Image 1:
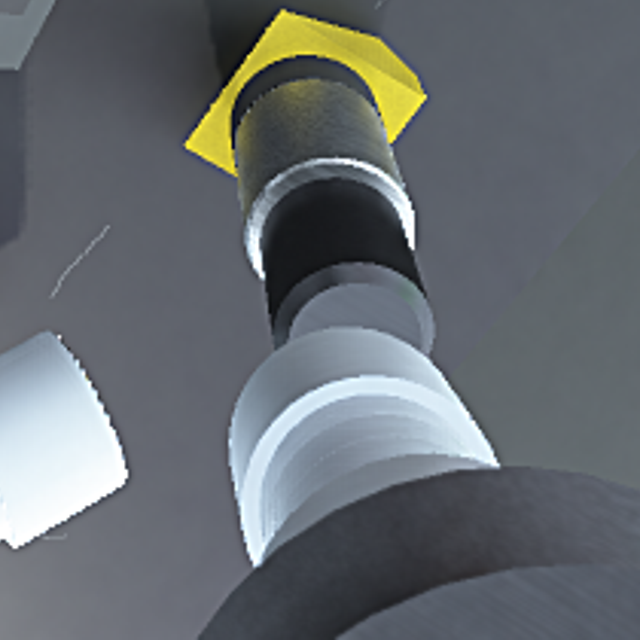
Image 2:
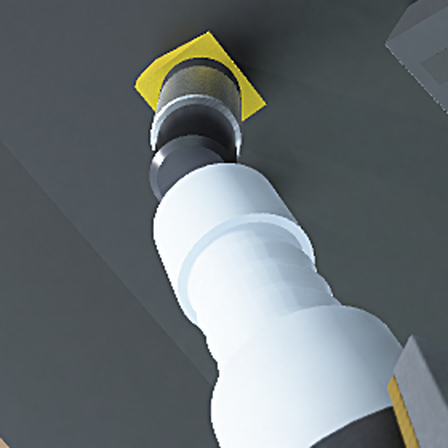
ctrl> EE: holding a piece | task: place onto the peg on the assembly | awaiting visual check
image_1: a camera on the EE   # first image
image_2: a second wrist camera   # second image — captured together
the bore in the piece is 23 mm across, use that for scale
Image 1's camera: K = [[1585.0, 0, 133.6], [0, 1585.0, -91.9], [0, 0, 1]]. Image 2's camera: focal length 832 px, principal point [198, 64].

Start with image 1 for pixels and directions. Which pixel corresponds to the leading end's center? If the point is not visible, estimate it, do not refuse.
[346, 444]
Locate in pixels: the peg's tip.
[355, 341]
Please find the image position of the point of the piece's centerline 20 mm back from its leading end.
[372, 506]
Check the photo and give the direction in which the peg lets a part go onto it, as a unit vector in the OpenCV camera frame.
[0.00, -0.31, 0.95]
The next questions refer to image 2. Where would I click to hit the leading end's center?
[216, 220]
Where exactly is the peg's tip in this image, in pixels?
[193, 179]
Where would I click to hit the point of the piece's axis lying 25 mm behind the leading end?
[254, 289]
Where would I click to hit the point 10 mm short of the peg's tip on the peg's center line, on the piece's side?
[191, 196]
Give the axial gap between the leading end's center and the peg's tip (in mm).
29
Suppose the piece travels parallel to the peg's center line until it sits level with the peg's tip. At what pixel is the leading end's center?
[217, 168]
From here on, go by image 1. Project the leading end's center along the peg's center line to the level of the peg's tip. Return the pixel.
[320, 312]
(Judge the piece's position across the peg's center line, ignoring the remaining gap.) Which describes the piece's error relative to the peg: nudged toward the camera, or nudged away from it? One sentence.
It's nudged toward the camera.
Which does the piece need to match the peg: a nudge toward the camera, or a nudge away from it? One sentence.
It needs a nudge away from the camera.
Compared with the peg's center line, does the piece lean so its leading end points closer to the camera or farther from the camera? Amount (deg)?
18° farther
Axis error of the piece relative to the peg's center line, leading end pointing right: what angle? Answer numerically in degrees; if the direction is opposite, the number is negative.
-4
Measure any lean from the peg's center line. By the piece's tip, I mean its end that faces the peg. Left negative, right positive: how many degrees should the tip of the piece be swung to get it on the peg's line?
4°
